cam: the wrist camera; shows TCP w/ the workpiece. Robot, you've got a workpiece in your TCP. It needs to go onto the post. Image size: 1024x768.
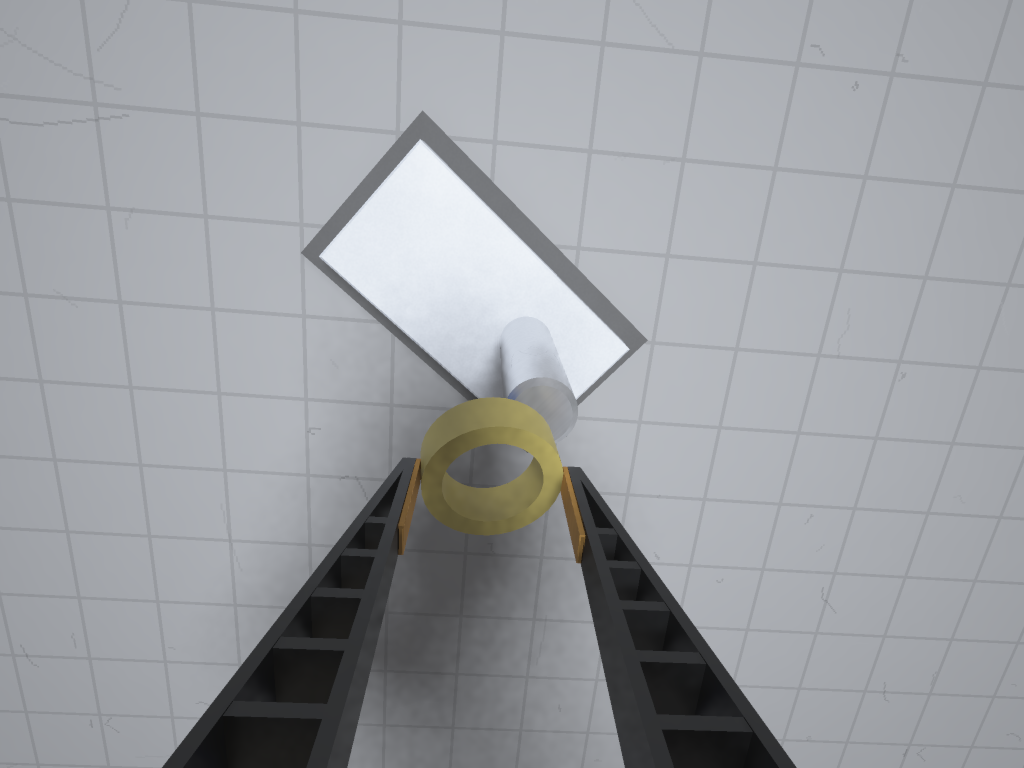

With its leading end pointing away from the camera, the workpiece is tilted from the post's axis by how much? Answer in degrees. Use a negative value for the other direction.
-14
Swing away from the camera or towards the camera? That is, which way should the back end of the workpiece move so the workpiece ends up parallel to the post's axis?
towards
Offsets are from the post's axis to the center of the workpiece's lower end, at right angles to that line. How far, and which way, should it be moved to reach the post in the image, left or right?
12 mm right
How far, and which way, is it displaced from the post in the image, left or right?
12 mm left
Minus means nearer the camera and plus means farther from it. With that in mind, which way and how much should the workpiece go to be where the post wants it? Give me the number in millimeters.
-4 mm
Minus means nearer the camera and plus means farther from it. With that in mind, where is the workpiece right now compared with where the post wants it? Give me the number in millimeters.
+4 mm
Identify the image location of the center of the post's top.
(541, 415)
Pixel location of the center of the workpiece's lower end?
(487, 452)
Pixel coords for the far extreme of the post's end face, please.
(543, 443)
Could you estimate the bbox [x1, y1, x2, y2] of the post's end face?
[510, 385, 572, 443]
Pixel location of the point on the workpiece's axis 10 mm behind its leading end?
(493, 484)
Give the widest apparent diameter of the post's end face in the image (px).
62
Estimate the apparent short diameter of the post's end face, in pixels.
57
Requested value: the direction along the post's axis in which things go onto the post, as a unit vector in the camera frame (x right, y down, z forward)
[-0.03, -0.32, 0.95]
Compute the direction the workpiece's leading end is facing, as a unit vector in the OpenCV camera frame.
[-0.14, -0.53, 0.84]
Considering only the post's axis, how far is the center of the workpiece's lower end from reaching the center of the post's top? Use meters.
0.008 m
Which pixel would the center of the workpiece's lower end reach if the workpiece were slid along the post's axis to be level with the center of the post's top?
(488, 436)
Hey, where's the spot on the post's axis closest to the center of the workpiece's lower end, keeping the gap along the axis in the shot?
(544, 429)
